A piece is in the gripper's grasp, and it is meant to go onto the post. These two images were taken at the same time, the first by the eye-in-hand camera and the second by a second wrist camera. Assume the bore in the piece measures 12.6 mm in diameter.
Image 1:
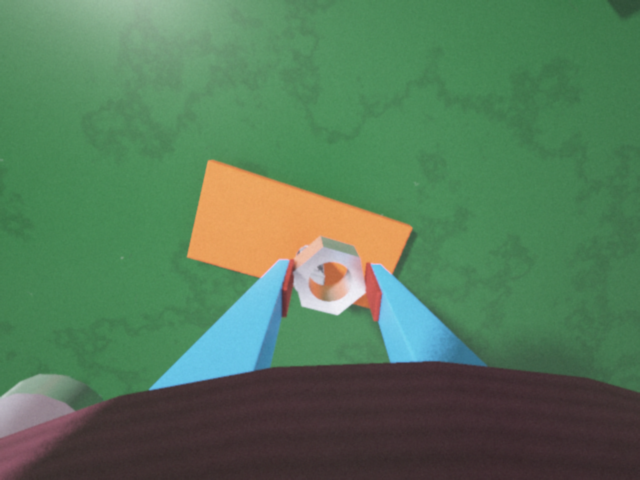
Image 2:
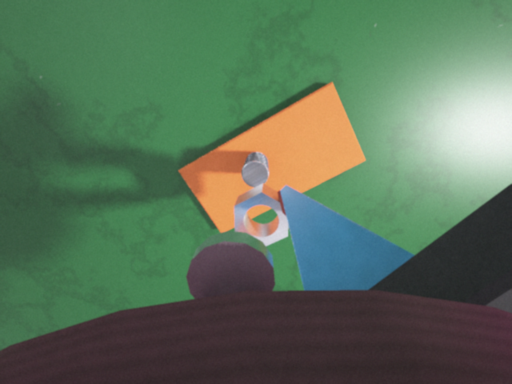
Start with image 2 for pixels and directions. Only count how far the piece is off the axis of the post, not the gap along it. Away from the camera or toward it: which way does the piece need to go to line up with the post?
toward
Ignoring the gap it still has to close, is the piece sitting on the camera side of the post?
No
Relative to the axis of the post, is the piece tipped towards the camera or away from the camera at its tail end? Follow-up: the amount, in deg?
Away, 2 deg
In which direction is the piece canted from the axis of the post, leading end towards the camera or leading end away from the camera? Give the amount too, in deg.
Towards, 2 deg
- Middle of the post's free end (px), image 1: [308, 282]
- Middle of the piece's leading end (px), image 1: [327, 267]
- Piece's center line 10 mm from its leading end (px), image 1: [330, 282]
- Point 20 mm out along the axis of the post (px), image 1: [307, 312]
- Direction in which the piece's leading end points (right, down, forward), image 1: [-0.10, -0.31, 0.94]
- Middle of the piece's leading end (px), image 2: [262, 209]
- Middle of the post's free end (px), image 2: [255, 174]
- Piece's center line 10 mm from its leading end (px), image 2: [261, 221]
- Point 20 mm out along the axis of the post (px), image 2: [252, 189]
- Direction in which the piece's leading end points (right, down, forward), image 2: [0.04, -0.34, 0.94]
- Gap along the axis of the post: 10.5 mm
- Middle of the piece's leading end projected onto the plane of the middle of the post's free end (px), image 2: [262, 200]
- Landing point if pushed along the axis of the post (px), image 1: [326, 255]
